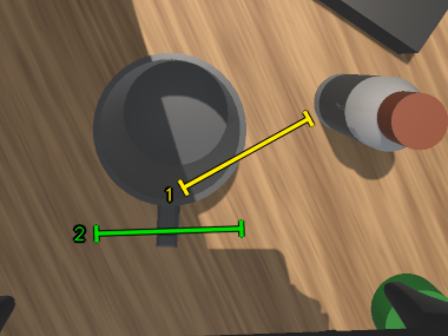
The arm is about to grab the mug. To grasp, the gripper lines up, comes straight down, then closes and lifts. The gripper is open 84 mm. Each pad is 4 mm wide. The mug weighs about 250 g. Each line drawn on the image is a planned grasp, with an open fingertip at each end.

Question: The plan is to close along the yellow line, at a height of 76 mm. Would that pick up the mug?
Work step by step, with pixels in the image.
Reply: Open fingertips: (183, 187) and (308, 118)
Way in: a finger hits the mug at (176, 199).
Answer: No.
